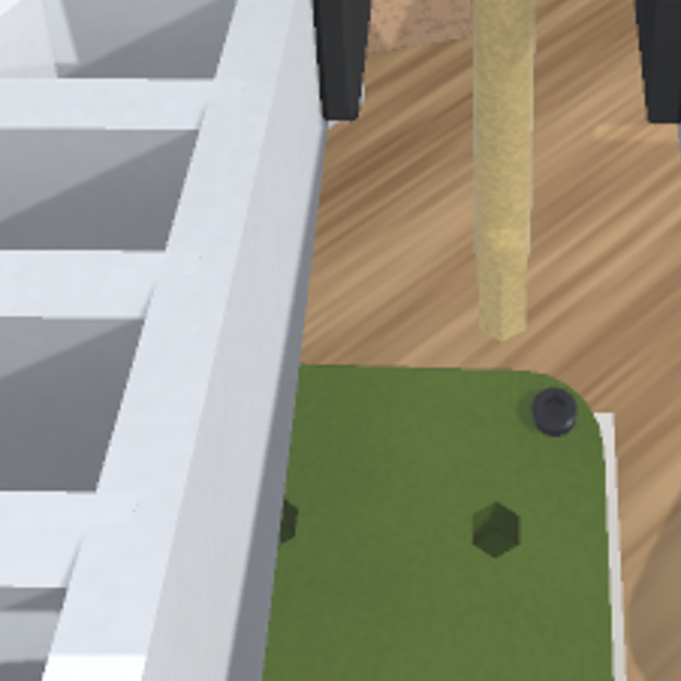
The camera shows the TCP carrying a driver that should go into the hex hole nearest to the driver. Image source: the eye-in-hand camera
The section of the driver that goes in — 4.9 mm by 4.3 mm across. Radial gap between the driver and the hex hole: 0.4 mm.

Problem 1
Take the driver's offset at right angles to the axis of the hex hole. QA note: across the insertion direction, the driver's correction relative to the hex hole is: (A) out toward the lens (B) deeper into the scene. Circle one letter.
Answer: B

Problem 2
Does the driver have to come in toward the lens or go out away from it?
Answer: out
